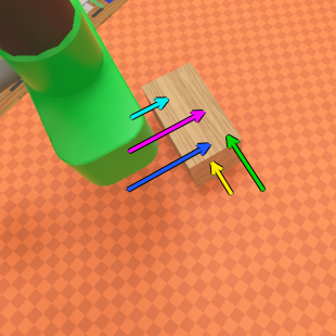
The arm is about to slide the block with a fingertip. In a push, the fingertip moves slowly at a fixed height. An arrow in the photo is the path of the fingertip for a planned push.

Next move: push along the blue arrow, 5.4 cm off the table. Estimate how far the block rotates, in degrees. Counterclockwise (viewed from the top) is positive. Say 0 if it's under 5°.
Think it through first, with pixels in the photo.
The push goes from (128, 189) to (208, 145).
In the photo, it goes mostly right.
The center of mass is at (193, 126). Projected to the push's height, it's at (190, 115).
The push's line passes below the center of mass.
Pushing right, below the center of mass, turns it counterclockwise.
Answer: 28
